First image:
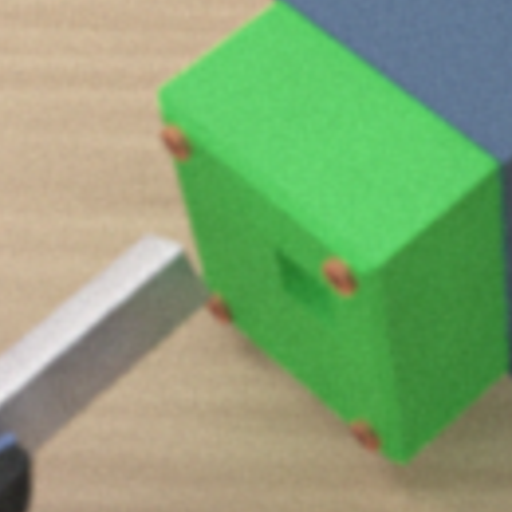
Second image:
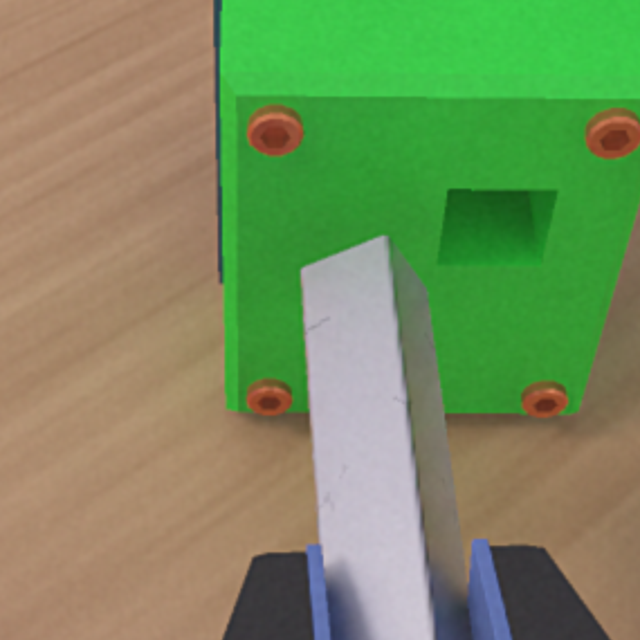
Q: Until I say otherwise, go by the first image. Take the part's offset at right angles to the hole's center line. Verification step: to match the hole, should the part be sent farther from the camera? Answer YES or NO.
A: NO
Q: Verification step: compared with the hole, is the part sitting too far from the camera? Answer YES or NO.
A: YES
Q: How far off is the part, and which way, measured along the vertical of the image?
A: 14 mm toward the top
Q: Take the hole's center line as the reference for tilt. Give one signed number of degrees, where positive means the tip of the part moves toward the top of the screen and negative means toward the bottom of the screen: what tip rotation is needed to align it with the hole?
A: -2
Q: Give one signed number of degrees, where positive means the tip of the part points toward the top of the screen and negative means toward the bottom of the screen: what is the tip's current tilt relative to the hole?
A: 2
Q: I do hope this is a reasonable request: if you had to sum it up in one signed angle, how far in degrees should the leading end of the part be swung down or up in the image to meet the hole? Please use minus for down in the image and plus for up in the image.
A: -2°
